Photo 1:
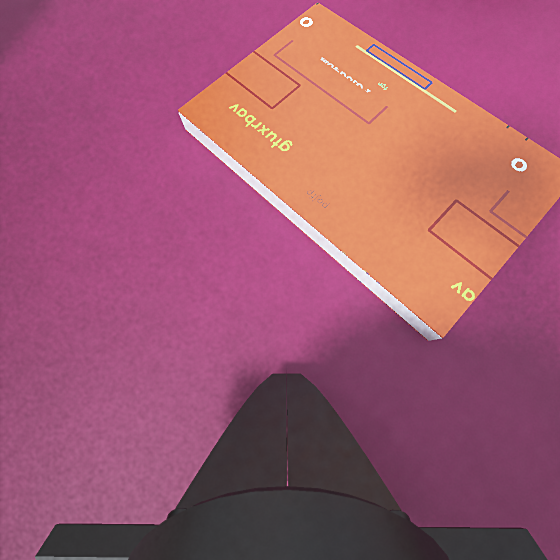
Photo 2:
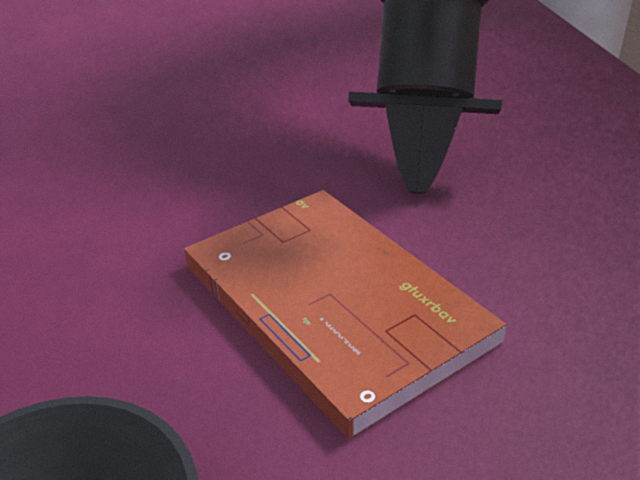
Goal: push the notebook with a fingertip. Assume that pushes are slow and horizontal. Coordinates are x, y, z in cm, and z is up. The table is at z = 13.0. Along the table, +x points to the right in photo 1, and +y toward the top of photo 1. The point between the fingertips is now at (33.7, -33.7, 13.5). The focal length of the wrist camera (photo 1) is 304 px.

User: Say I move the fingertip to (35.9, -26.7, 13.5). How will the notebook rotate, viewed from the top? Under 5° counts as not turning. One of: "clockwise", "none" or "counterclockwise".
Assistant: none

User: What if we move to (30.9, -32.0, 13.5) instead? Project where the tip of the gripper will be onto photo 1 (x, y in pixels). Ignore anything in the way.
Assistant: (210, 332)

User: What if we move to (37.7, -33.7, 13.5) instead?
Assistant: (402, 382)
